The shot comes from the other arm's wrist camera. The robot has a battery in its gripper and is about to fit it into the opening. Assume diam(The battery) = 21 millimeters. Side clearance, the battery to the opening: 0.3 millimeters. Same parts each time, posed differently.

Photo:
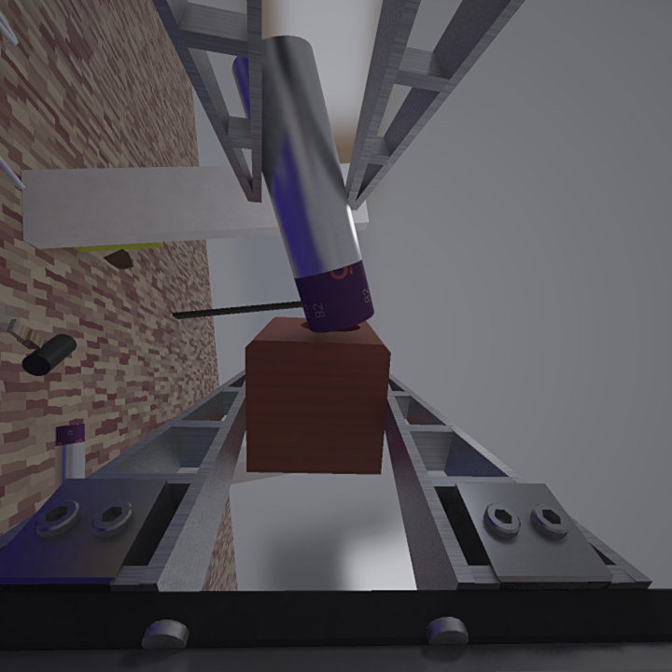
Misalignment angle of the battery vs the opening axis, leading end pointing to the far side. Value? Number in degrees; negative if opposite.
5
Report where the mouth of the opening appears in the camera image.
(330, 325)
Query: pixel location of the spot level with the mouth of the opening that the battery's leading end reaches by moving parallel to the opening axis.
(341, 334)

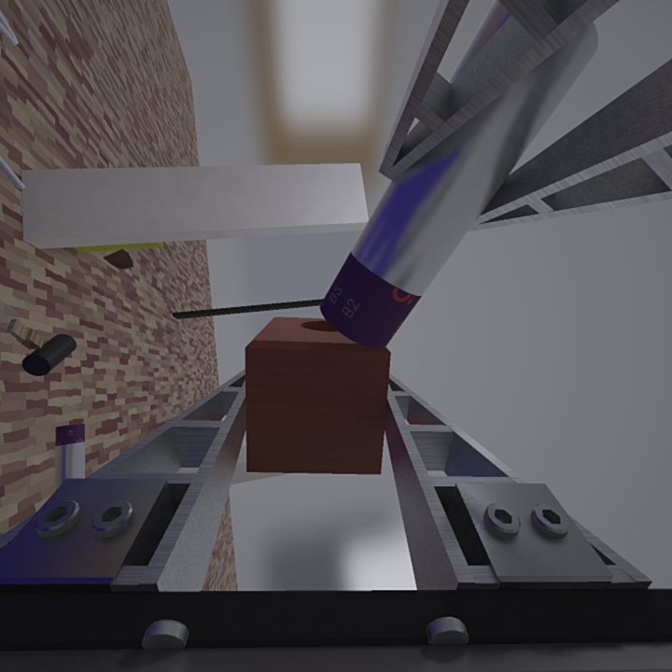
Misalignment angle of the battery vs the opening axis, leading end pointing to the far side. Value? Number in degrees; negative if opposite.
14
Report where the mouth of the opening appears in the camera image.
(330, 325)
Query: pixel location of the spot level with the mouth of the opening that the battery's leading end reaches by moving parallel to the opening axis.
(352, 345)

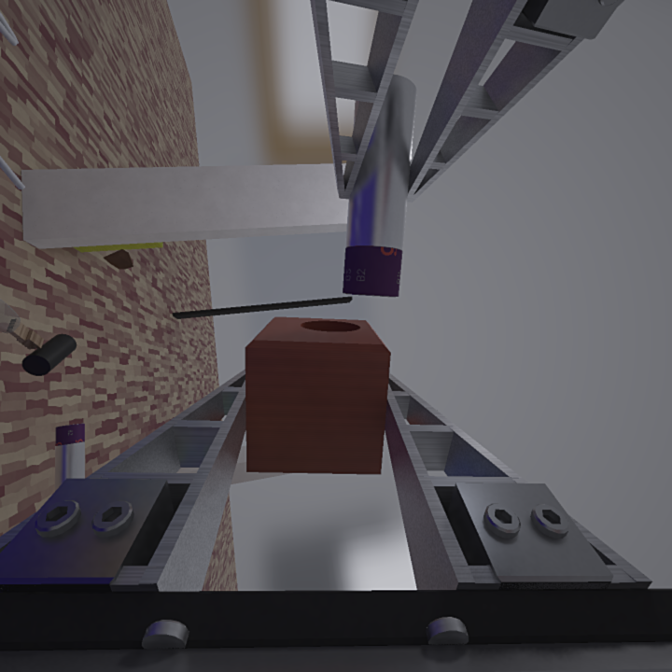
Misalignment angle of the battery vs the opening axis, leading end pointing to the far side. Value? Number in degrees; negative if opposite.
-4
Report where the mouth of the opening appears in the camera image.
(330, 325)
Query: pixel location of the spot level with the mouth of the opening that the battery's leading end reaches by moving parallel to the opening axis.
(368, 324)

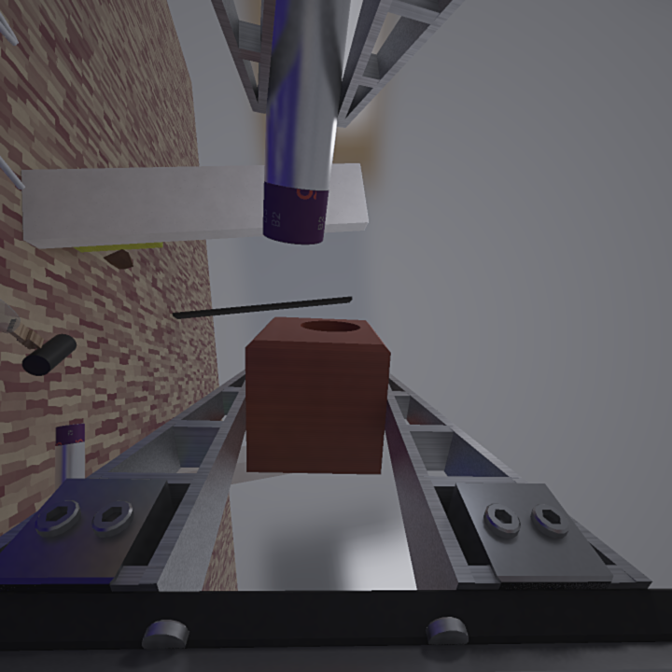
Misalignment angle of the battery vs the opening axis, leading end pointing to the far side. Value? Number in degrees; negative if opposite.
17
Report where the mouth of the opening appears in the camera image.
(330, 325)
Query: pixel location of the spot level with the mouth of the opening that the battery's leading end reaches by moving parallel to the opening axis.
(291, 322)

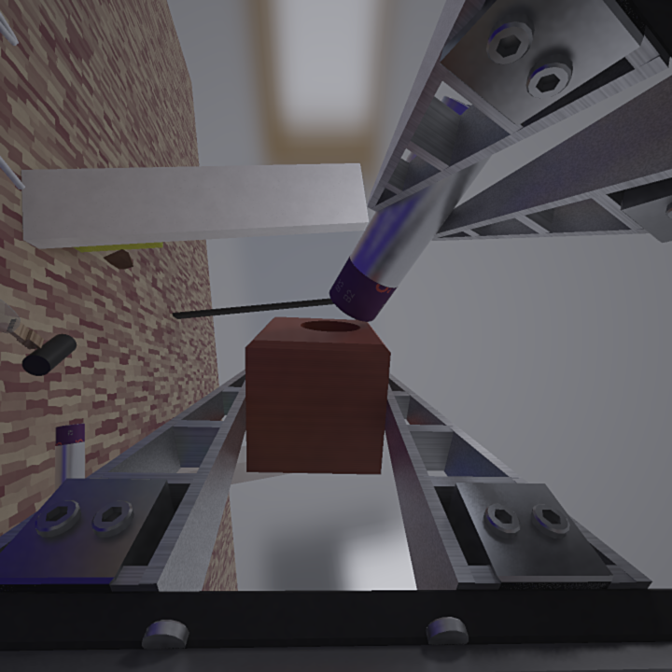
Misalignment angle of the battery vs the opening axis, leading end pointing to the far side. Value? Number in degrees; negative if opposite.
23
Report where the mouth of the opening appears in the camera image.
(330, 325)
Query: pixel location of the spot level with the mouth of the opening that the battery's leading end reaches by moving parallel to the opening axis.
(351, 320)

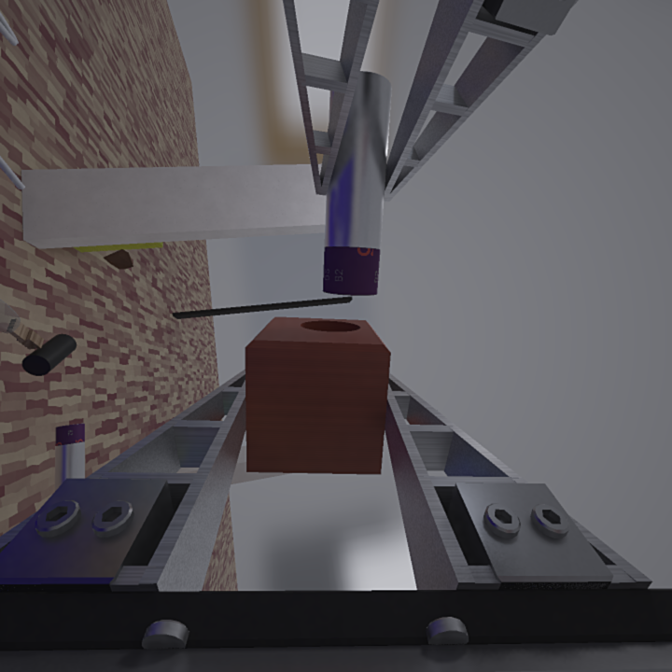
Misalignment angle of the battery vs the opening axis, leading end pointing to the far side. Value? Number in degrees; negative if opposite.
0
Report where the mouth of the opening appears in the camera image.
(330, 325)
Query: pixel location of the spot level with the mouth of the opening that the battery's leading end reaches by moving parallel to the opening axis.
(348, 321)

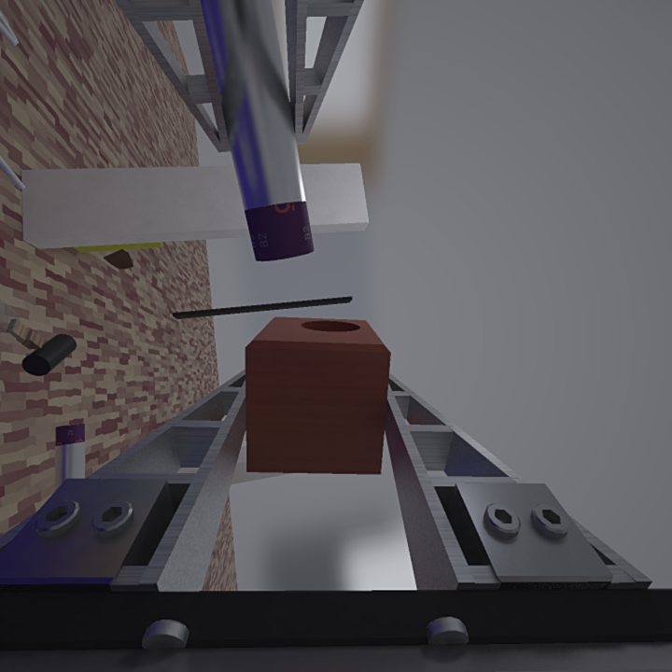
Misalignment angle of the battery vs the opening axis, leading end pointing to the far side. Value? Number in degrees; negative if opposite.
7
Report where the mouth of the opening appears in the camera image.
(330, 325)
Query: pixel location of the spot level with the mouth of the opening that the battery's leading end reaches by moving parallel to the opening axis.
(284, 321)

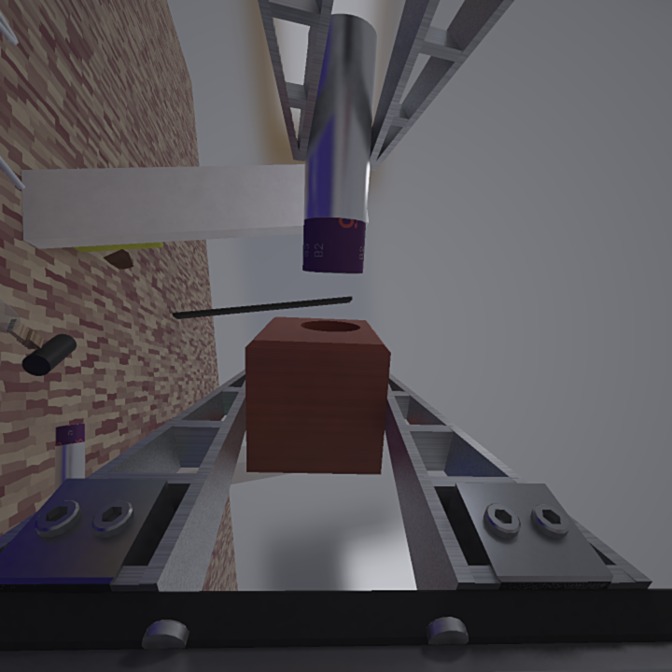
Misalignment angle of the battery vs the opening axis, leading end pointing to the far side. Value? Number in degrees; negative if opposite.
0
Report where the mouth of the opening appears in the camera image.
(330, 325)
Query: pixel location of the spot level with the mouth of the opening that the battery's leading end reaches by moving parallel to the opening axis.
(330, 325)
